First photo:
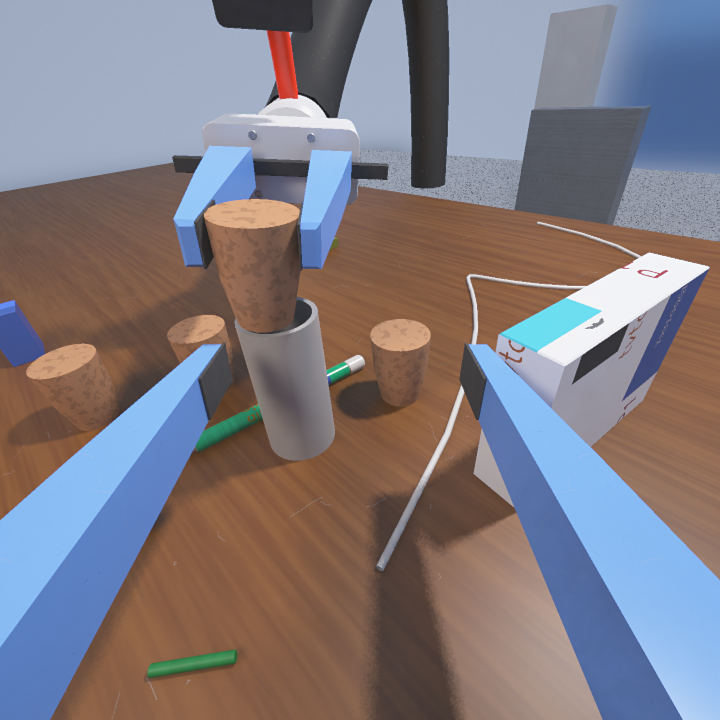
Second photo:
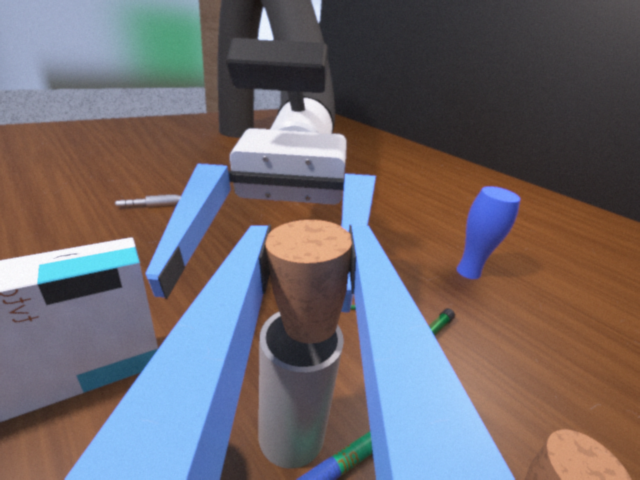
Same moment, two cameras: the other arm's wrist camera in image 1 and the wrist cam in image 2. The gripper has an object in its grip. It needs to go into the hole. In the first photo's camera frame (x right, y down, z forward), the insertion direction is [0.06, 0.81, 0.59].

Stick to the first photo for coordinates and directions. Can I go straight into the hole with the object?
Not yet. Swing the object's back end 5° left and 4° away from the camera, pivoting on its leading end. Shift the object 5 mm right and 5 mm away from the camera. Then guide it straight in.
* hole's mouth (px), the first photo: [276, 315]
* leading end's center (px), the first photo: [265, 317]
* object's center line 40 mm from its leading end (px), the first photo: [254, 223]
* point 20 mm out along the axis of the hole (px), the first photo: [267, 272]
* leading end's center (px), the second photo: [310, 323]
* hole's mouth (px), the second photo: [302, 336]
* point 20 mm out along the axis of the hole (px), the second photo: [305, 302]
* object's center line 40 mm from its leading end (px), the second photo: [309, 247]
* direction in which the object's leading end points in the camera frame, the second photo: [0.00, 0.87, 0.49]
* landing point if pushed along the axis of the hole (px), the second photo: [310, 327]
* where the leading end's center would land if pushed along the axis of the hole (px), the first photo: [267, 322]
